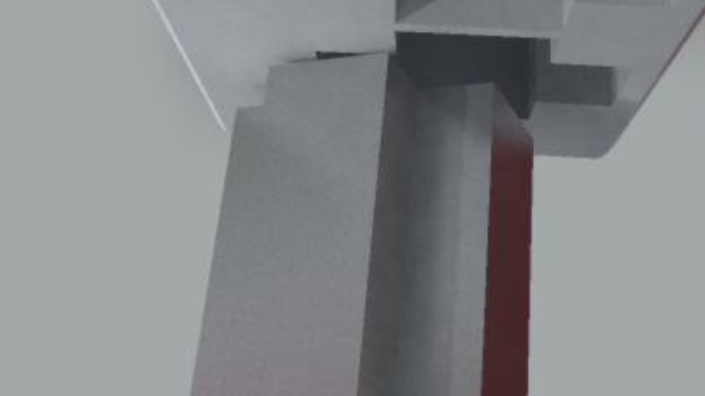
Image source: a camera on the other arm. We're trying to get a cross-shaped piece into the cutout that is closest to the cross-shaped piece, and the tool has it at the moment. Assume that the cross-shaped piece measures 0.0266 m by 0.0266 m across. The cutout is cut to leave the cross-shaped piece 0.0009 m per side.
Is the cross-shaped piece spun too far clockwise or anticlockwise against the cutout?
anticlockwise
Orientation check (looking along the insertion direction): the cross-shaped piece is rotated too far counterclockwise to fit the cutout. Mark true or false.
True
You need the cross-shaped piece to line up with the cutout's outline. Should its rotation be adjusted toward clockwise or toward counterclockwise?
It should be adjusted toward clockwise.
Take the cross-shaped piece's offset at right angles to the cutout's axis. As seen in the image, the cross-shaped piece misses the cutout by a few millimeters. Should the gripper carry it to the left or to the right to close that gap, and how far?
To the right, 8.1 mm
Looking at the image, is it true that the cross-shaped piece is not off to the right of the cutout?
Yes
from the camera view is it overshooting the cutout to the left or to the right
to the left
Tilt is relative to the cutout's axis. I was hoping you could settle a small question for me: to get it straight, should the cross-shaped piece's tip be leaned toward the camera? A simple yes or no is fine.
Yes
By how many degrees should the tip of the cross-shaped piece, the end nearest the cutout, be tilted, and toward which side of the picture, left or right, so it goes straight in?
1.9° to the left
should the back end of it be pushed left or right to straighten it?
right
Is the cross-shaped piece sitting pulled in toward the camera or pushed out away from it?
Pushed out away from the camera, 4.9 mm.
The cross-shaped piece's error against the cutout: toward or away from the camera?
Away
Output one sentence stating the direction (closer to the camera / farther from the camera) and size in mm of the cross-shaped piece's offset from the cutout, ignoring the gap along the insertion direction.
The cross-shaped piece is 4.9 mm farther from the camera.
